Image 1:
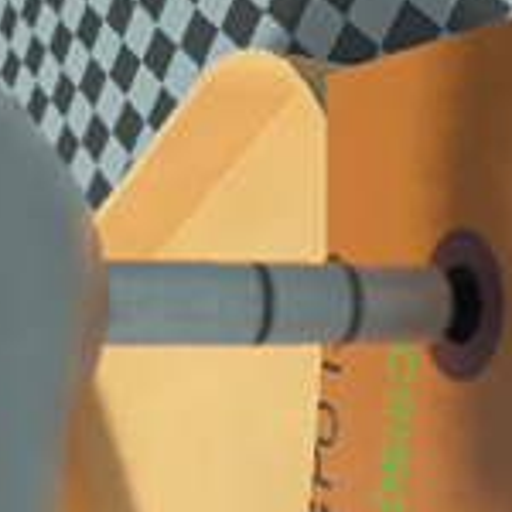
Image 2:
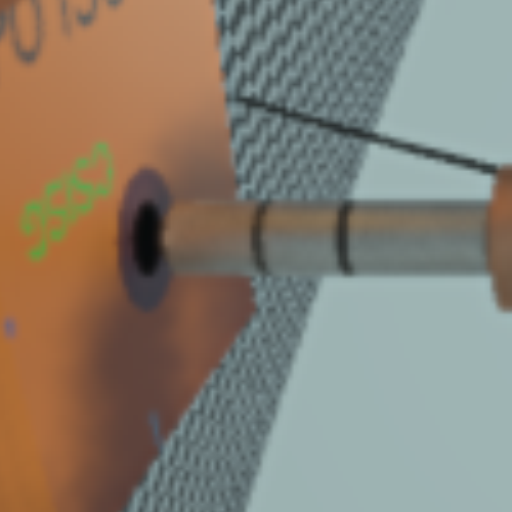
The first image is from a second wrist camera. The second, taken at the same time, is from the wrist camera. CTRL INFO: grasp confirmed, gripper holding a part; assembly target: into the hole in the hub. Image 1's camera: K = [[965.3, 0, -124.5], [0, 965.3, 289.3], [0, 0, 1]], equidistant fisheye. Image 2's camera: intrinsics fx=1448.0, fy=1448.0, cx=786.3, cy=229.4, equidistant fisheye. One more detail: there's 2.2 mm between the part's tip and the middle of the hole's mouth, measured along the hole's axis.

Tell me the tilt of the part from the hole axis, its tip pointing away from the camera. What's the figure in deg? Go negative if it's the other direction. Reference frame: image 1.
-0.2

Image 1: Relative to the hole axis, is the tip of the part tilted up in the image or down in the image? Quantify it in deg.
Up, 0.2°
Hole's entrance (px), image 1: (459, 304)
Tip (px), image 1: (437, 304)
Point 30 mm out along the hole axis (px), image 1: (115, 301)
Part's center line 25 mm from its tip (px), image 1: (151, 303)
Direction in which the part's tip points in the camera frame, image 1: [1.00, 0.01, 0.01]
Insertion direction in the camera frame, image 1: [1.00, 0.01, 0.01]
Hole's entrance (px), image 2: (147, 239)
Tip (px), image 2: (169, 237)
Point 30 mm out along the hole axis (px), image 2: (477, 240)
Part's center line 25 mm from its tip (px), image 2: (444, 238)
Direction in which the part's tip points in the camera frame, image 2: [-1.00, 0.00, 0.00]
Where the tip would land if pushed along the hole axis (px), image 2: (147, 237)
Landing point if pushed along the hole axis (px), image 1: (459, 304)
